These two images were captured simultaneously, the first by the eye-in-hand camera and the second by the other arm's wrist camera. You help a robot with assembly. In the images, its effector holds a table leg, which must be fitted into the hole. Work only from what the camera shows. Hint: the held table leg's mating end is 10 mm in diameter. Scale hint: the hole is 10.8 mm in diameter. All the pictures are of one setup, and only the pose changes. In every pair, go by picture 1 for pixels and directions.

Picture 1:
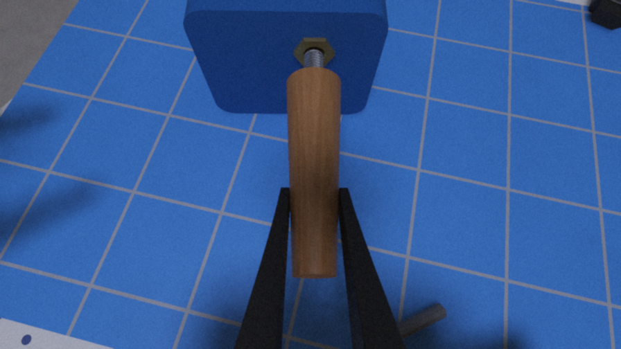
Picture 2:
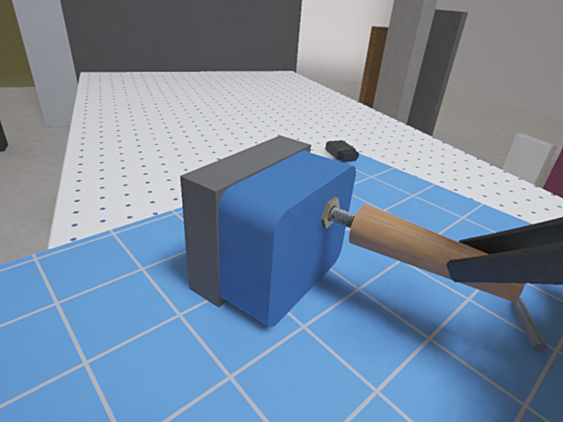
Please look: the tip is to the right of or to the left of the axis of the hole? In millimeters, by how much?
0.3 mm left

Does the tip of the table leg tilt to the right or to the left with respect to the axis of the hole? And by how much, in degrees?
0 degrees

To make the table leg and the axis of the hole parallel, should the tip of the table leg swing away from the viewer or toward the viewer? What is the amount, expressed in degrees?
0 degrees

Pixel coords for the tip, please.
(313, 55)

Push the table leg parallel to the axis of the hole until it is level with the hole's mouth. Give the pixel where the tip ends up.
(313, 54)

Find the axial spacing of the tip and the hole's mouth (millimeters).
0.7

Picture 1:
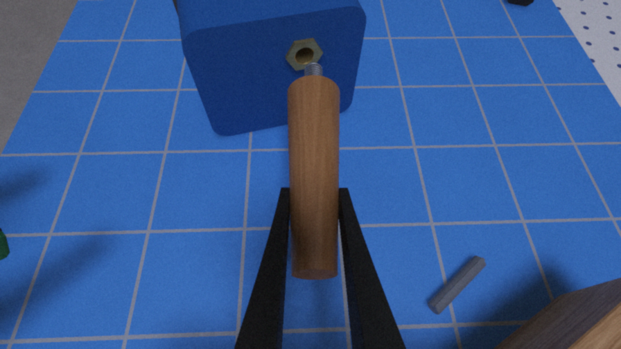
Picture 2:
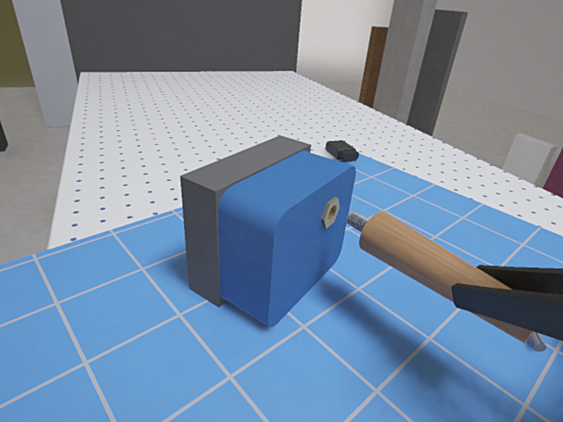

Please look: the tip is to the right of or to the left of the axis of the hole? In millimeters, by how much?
1.9 mm right

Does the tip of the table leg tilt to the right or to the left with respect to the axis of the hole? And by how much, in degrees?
15 degrees right

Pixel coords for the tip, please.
(313, 69)

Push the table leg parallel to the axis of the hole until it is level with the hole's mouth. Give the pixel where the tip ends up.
(307, 53)

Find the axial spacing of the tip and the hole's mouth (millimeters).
12.6

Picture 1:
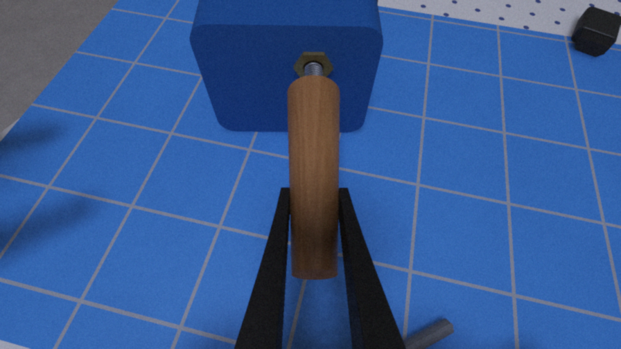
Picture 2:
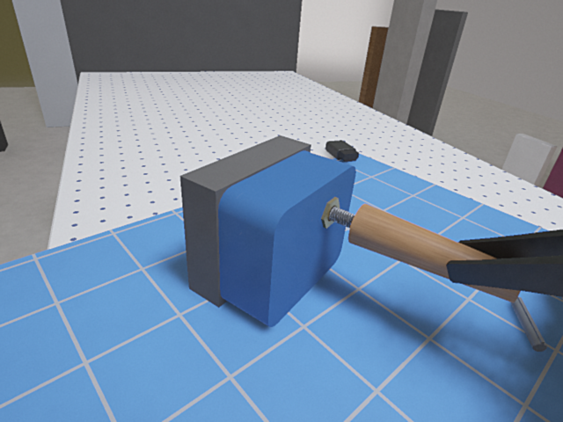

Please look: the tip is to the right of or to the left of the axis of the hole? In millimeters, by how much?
0.0 mm

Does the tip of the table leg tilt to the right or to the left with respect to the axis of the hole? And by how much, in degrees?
0 degrees

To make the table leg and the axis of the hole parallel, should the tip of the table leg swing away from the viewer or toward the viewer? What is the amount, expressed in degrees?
0 degrees

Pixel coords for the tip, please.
(313, 69)

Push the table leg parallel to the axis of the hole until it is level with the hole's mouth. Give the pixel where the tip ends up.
(313, 68)

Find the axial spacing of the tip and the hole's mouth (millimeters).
0.2

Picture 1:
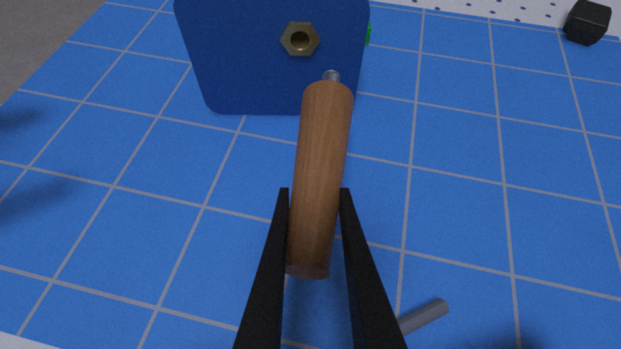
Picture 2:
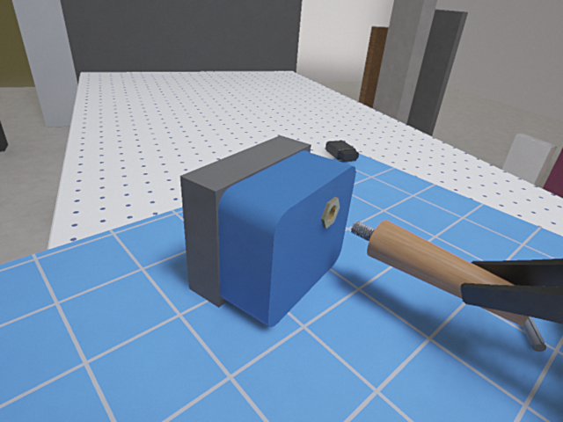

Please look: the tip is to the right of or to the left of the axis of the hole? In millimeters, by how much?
16.7 mm right

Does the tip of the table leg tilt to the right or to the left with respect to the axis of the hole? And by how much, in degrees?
7 degrees right

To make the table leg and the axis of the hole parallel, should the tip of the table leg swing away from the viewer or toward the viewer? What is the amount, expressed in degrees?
0 degrees

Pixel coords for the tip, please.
(331, 76)

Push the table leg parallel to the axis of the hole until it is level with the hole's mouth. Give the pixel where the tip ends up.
(330, 63)

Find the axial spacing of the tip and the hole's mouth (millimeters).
10.7

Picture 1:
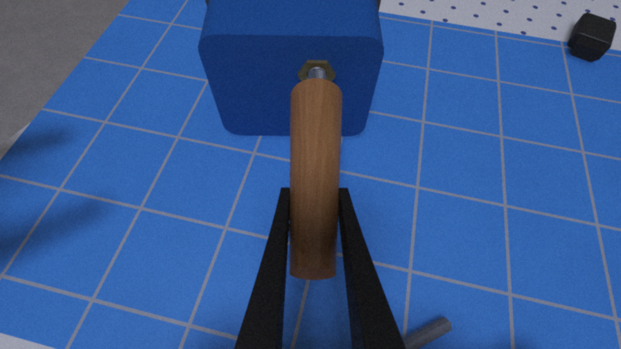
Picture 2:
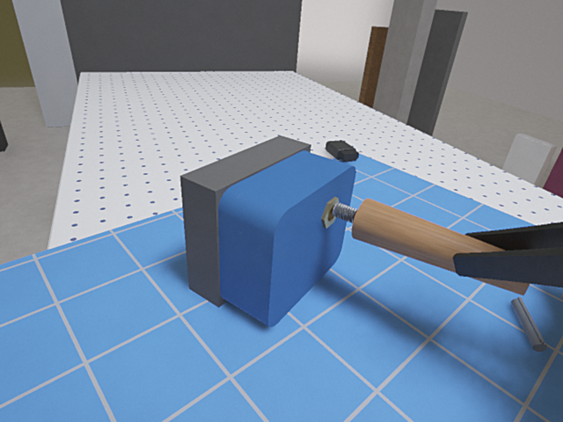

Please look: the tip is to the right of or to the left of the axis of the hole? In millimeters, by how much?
0.2 mm right

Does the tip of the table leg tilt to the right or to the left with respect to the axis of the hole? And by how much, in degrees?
1 degree right

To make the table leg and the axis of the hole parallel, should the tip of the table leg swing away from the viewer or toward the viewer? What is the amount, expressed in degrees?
2 degrees toward

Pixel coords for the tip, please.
(316, 73)

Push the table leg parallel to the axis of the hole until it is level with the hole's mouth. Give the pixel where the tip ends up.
(316, 71)

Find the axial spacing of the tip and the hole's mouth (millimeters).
2.0
